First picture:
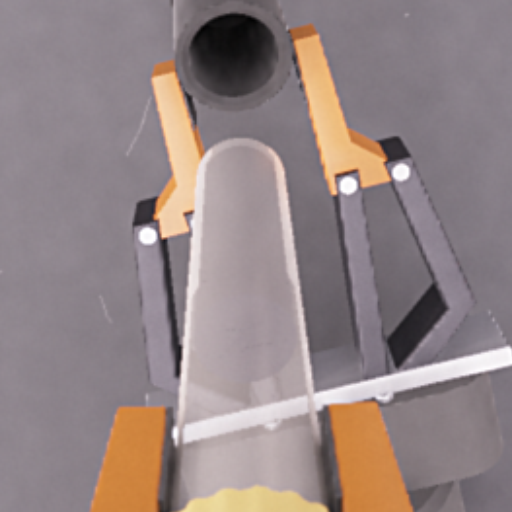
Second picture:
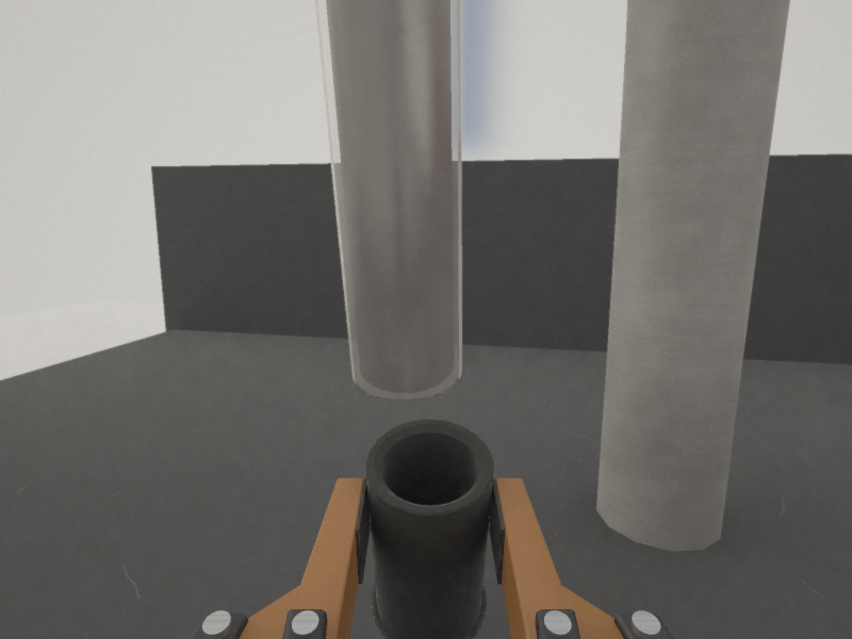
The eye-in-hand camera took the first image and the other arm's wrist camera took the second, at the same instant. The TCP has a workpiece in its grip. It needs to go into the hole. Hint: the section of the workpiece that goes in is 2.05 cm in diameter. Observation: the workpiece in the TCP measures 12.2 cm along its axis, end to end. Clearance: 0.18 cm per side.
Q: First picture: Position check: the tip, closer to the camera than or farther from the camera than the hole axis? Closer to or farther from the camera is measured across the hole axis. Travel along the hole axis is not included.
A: farther
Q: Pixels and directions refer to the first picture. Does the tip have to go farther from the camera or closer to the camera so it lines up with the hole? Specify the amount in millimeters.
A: closer, 14.5 mm
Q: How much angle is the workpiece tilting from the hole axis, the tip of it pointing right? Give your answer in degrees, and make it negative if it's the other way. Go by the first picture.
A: 2.5
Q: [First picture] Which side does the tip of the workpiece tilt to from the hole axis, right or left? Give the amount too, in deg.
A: right, 2.5 deg
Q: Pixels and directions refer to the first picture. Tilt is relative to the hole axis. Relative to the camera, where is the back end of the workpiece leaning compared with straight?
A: Toward the camera
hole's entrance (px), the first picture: (234, 58)
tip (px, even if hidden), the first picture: (240, 176)
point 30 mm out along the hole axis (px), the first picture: (242, 107)
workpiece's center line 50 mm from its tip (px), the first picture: (243, 286)
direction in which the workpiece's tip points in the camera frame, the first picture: [-0.01, -0.35, 0.94]
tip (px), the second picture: (407, 374)
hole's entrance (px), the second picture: (429, 461)
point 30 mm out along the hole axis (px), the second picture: (430, 361)
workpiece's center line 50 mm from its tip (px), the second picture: (392, 81)
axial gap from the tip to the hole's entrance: 36.8 mm
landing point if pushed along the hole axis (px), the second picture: (410, 507)
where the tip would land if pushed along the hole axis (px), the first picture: (231, 108)
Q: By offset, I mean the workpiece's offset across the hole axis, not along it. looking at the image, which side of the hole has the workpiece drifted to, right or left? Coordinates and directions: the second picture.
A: left
